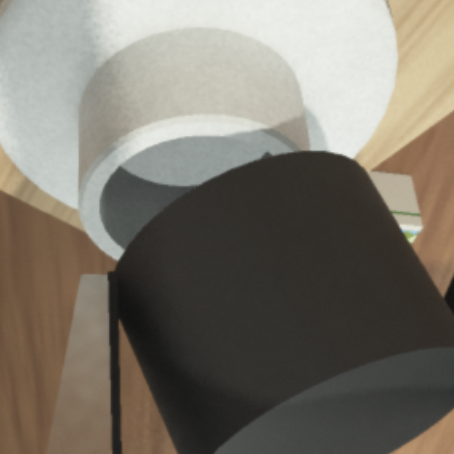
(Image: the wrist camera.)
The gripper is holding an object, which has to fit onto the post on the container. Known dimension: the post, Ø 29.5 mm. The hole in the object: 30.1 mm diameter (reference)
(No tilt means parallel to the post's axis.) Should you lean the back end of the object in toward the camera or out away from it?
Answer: toward

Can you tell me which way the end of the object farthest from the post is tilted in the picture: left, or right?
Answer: Right

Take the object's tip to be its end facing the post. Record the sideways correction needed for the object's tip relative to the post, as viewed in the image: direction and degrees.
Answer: Right, 19°

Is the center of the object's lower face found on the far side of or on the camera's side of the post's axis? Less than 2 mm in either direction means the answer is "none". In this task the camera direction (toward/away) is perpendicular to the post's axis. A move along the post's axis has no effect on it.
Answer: none

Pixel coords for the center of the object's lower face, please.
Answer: (240,246)

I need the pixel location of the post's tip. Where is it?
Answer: (196,206)

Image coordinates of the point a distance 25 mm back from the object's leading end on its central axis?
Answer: (332,426)

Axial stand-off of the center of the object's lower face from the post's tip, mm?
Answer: 7.3 mm

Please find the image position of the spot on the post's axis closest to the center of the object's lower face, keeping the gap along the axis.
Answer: (200,252)

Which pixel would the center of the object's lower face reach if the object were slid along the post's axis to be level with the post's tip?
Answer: (235,200)
